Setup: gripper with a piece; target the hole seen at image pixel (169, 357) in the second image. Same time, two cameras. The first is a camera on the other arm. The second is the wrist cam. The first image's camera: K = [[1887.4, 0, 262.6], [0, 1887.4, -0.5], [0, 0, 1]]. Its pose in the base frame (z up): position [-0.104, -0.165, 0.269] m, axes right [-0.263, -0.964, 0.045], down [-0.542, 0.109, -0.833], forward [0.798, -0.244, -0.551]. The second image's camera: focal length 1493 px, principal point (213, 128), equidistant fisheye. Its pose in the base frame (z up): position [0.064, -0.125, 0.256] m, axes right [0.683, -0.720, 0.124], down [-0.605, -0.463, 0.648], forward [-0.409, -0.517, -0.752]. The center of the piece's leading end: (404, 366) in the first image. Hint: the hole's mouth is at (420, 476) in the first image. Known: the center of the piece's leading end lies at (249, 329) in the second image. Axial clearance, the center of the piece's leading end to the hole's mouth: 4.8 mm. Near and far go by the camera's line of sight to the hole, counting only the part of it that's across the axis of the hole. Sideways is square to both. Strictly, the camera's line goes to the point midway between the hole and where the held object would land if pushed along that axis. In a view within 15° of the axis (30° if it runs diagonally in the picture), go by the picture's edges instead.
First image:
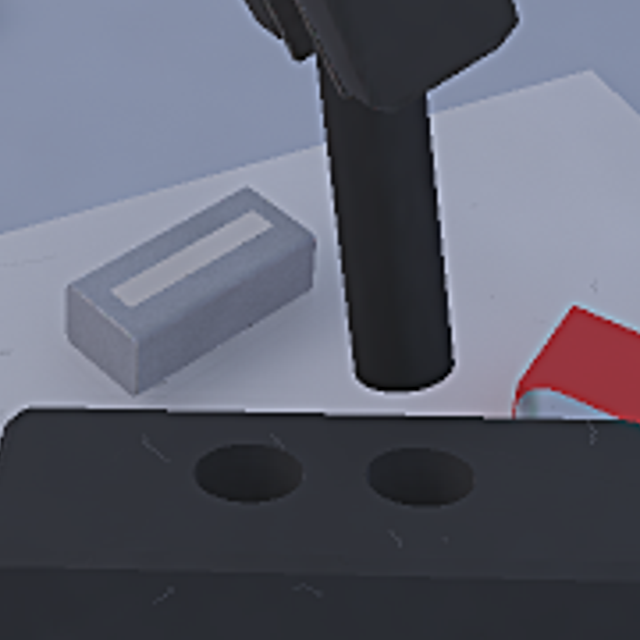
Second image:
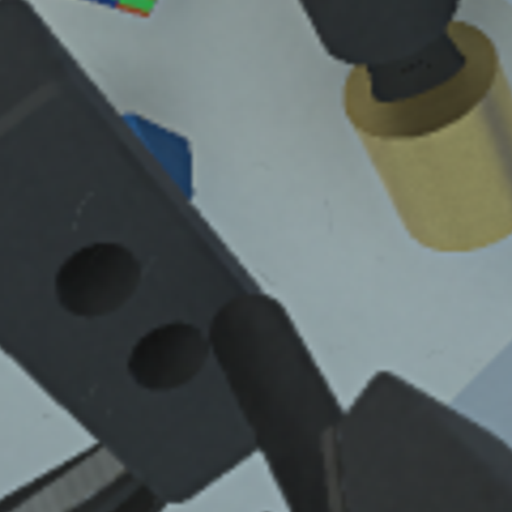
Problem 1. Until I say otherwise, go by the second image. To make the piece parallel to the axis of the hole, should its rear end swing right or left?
Right

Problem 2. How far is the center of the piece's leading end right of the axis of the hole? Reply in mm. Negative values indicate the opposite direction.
8.1

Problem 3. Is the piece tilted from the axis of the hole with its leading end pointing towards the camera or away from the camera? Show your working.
Leading end at (249, 329)
20 mm back along its center line: (312, 450)
If it were straight, that would be at (332, 462)
The difference has a component of 19.4 px towards the camera
At about 7.75 px/mm, that's 19.4 / 7.75 = 2.5 mm
Its rear end leans asin(2.5 / 20) = 7° that way, so its leading end points away from the camera
So: Away

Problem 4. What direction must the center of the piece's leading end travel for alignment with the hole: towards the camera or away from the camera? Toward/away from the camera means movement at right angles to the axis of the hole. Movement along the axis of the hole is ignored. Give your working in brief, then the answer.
The second image: leading end at (249, 329), hole at (169, 357)
The first image: leading end at (404, 366), hole at (420, 476)
Let g be the gap along the axis, d the offset away from the second image's camera, and s the offset to the right in the second image
s ≈ 8.1 mm
In the second image it looks 1.3 mm out along the axis: 0.67 g + 0.74 d - 0.03 s = 1.3
In the first image it looks -1.6 mm across the axis (right is positive): 1.0 d + 0.08 s = -1.6
Solving: g = 4.8 mm, d = -2.2 mm
So: Away
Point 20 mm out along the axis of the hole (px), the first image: (429, 233)
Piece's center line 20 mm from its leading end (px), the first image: (378, 134)
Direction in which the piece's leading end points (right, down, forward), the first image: [0.12, 0.94, 0.32]
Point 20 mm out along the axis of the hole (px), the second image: (240, 488)
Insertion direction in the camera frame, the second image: [-0.34, -0.47, 0.81]
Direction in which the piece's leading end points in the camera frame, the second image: [-0.25, -0.40, 0.88]
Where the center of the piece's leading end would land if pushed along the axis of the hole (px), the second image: (231, 301)
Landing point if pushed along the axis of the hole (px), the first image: (402, 420)

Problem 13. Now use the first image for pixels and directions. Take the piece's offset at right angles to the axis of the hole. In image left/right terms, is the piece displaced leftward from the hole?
Yes
